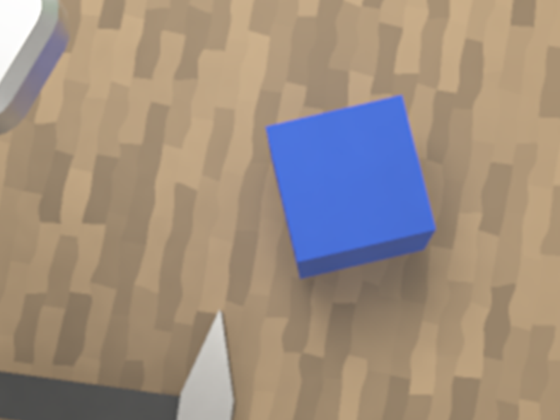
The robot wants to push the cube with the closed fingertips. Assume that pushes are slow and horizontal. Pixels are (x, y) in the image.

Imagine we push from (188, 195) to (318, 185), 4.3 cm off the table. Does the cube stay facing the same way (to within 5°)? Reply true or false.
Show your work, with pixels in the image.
In the image, it goes mostly right.
The center of mass is at (348, 191). Projected to the push's height, it's at (349, 184).
The push's line passes through the center of mass.
Pushing right, through the center of mass, slides it with almost no turn.
Answer: true
